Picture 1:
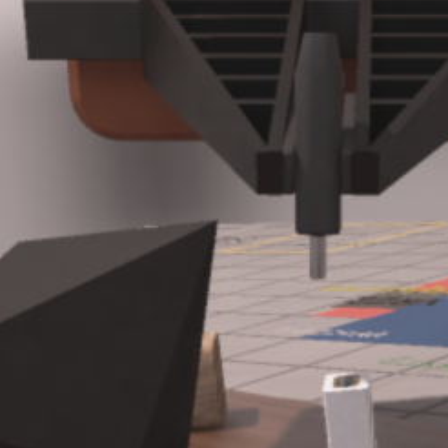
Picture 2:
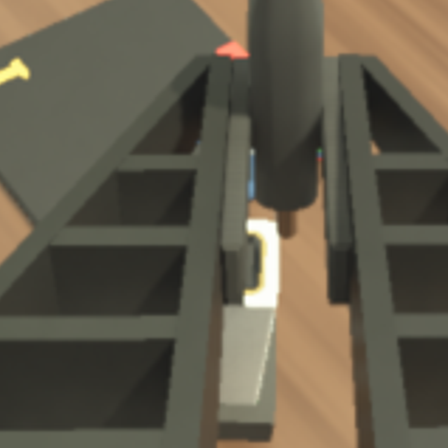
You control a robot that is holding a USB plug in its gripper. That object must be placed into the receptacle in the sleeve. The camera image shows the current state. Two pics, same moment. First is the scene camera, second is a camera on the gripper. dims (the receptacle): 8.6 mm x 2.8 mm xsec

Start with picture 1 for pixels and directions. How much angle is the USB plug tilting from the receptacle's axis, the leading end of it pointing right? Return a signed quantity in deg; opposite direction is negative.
-6.2
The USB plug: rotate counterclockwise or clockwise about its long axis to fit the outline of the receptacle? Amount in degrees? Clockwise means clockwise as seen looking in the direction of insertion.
0.4° clockwise
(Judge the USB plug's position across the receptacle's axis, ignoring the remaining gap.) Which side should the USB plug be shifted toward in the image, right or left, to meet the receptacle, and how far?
Right, 2.7 mm
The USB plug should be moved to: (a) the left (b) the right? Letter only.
b
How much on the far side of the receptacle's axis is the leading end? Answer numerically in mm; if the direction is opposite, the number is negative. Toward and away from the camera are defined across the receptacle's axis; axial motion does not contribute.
3.2
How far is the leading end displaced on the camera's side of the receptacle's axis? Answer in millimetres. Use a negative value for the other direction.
-3.2
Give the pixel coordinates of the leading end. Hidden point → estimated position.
(318, 276)
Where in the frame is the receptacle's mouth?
(346, 381)
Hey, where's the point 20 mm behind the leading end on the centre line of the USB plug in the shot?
(319, 148)
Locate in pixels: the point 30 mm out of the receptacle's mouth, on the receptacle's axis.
(326, 189)
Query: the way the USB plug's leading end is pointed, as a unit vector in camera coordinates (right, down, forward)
[0.00, 0.99, 0.15]
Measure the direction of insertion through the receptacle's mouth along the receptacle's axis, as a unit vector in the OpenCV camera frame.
[0.11, 0.98, 0.14]
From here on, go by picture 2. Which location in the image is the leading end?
(286, 210)
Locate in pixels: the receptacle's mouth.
(250, 261)
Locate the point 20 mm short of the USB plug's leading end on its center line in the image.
(285, 96)
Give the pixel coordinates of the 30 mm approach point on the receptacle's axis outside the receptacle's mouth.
(273, 112)
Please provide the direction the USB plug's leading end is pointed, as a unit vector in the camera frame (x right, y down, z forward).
[-0.01, 0.61, 0.79]
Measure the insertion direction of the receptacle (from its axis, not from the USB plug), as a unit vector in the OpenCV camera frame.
[-0.12, 0.61, 0.79]
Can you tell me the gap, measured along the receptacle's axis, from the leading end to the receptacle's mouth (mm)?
16.4
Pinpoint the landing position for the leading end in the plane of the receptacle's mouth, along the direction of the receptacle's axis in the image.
(272, 283)
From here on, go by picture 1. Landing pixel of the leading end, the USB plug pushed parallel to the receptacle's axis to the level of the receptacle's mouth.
(328, 378)
